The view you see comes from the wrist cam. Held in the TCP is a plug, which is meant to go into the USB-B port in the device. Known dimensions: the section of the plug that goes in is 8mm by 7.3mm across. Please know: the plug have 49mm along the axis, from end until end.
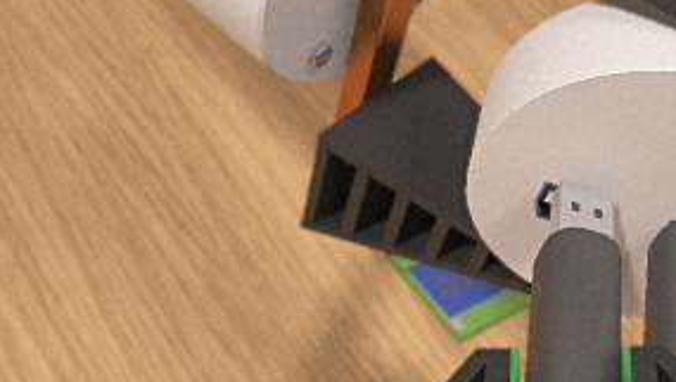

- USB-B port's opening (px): (565, 206)
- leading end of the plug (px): (578, 200)
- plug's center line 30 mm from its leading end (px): (573, 360)
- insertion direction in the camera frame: [0.10, -0.79, 0.60]
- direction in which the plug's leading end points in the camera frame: [0.03, -0.71, 0.71]
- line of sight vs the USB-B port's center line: 51 degrees
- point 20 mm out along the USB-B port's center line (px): (551, 314)
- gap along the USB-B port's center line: 2.4 mm
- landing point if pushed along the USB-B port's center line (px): (579, 188)
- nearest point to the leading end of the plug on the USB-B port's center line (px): (563, 218)

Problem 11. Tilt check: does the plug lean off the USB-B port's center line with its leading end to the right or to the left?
left

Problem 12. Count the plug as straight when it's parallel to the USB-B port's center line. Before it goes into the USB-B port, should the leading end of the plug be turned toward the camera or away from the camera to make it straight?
toward

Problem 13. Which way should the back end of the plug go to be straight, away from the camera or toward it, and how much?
Away from the camera, 8 degrees.

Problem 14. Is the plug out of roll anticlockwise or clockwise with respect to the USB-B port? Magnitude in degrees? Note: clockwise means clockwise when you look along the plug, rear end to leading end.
clockwise, 1 degree

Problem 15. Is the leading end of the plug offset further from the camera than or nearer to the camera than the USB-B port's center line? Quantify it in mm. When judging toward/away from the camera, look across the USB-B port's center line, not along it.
nearer, 4.9 mm

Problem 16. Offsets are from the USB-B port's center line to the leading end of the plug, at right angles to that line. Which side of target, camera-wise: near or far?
Near.
